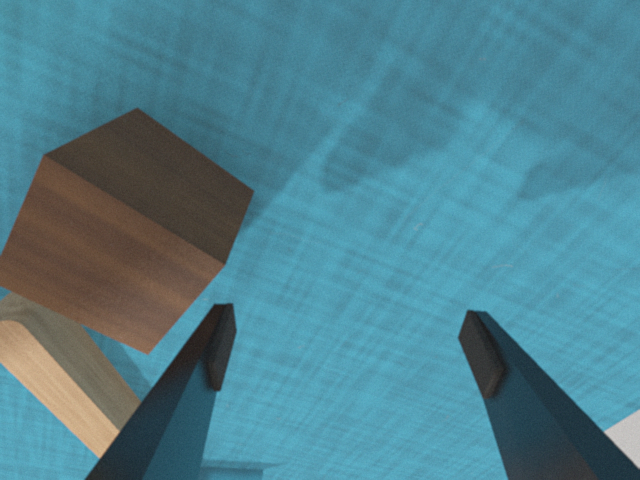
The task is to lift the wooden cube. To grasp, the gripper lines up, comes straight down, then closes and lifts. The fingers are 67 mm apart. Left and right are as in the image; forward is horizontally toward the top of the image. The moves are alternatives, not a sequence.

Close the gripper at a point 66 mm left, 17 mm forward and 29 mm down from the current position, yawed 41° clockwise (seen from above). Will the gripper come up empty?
No

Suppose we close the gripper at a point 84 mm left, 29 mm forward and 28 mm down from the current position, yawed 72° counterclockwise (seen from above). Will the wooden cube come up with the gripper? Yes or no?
Yes

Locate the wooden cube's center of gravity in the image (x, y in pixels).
(142, 229)

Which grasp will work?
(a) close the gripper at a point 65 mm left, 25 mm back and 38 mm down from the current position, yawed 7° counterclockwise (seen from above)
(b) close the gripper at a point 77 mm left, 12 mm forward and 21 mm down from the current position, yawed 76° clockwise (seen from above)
(b)

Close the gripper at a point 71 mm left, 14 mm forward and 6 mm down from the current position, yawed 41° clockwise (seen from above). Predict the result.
It's held firmly, and lifts cleanly.

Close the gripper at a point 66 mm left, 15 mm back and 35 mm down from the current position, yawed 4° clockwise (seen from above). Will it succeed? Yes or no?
No

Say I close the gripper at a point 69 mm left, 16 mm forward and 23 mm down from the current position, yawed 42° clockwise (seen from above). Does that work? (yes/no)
yes

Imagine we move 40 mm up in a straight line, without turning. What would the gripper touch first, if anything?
Nothing

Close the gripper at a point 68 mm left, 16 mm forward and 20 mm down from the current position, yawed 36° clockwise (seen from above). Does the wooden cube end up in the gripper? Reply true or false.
true
